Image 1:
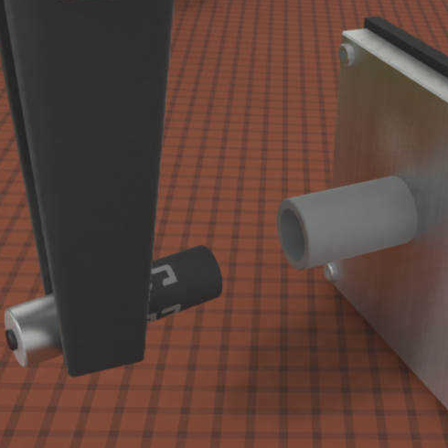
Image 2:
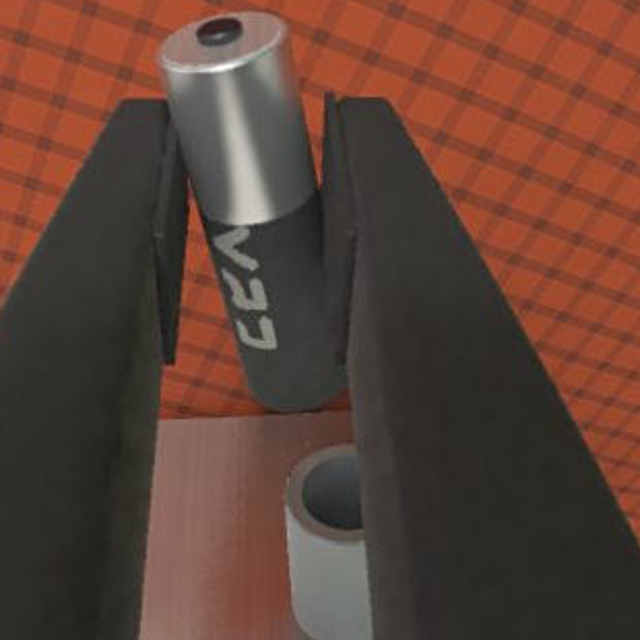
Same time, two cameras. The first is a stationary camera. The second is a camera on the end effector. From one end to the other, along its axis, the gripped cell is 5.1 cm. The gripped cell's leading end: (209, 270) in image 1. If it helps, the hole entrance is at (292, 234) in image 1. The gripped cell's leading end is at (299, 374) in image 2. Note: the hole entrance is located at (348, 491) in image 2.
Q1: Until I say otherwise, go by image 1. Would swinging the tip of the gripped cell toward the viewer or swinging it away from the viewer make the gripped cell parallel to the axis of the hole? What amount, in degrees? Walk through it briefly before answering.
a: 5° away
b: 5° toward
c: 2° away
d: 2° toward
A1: If it were straight, the gripped cell would be seen about 72° from end-on
It's seen about 67° from end-on
Its tail end leans 72 - 67 = 5° toward the viewer, so its tip points away from the viewer
So: b

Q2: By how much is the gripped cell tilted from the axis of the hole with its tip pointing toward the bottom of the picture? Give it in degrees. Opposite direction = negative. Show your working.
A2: Tip at (209, 270)
50 mm back along its center line: (14, 338)
If it were straight, that would be at (6, 321)
The difference has a component of 18.3 px toward the bottom of the picture
At about 4.4 px/mm, that's 18.3 / 4.4 = 4.2 mm
Its tail end leans asin(4.2 / 50) = 5° that way, so its tip points toward the top of the picture
So: -5

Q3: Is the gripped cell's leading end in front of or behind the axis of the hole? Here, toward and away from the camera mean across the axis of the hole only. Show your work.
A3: Image 1: tip at (209, 270), hole at (292, 234)
Image 2: tip at (299, 374), hole at (348, 491)
Let g be the gap along the axis, d the offset away from image 1's camera, and s the offset downward in image 1
s ≈ 4.2 mm
In image 1 it looks 22.6 mm out along the axis: 0.92 g + 0.4 d = 22.6
In image 2 it looks -6.8 mm across the axis (right is positive): 0.76 d - 0.65 s = -6.8
Solving: g = 26.9 mm, d = -5.4 mm
So: In front
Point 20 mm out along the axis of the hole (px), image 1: (225, 250)
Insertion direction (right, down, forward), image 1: [0.86, -0.18, 0.47]
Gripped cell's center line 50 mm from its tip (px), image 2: (220, 37)
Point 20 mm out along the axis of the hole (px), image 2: (349, 407)
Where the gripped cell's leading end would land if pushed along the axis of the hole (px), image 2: (305, 493)
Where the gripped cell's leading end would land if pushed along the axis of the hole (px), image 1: (303, 247)

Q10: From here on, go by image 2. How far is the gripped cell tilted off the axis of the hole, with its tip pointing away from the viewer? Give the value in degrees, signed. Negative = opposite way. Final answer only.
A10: -1

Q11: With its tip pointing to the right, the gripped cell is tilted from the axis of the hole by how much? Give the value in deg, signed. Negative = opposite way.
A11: 7
